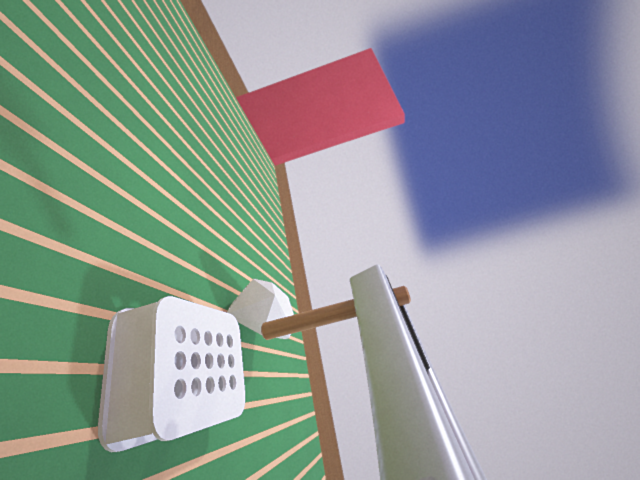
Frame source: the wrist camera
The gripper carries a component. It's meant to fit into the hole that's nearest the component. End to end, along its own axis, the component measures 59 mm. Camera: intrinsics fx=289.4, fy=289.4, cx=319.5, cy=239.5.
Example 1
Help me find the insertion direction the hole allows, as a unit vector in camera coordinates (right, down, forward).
[-0.95, 0.28, 0.12]

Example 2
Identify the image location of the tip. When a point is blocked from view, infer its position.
(263, 331)

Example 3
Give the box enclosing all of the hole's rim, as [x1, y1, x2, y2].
[174, 350, 186, 370]

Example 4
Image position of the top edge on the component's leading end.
(262, 324)

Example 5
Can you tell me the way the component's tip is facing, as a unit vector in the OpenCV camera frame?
[-0.95, 0.28, 0.12]

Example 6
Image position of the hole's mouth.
(180, 360)

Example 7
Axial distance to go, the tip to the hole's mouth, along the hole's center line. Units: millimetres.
38 mm

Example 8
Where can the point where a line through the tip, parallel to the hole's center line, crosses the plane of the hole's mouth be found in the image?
(178, 353)

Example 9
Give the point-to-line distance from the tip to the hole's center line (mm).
3
